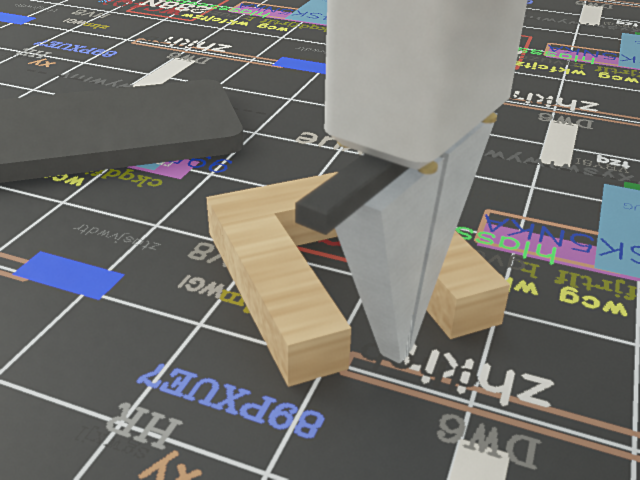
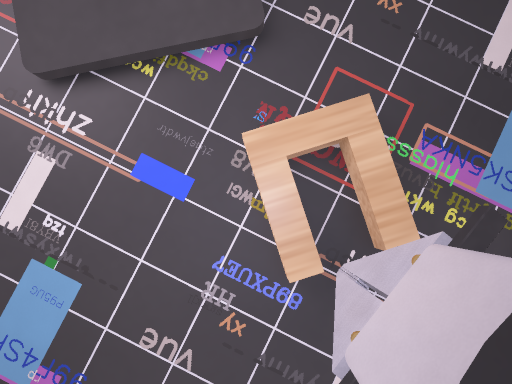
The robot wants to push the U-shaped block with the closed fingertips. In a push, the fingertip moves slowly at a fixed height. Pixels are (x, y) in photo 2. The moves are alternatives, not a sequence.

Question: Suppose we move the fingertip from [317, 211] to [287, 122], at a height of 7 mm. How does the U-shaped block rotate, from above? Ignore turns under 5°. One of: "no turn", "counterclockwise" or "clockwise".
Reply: clockwise

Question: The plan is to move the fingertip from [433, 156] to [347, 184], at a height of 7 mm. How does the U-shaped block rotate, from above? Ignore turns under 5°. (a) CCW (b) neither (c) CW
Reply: c

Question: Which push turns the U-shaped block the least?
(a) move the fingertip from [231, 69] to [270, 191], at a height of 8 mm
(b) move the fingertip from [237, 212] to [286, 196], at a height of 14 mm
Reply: (b)

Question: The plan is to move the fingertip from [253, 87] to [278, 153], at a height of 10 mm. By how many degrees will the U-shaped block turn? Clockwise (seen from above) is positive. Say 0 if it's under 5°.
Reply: -13

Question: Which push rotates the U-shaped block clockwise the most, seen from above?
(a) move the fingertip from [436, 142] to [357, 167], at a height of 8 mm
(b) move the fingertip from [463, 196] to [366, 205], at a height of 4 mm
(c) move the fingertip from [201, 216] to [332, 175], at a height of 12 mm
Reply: (b)

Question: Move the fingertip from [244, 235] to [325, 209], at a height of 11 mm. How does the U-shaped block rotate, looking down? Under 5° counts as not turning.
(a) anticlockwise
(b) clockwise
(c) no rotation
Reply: a

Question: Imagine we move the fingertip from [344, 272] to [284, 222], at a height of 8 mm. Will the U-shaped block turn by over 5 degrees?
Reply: Yes

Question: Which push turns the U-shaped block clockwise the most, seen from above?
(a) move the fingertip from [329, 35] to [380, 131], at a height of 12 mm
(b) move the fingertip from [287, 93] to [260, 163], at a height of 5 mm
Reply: (a)
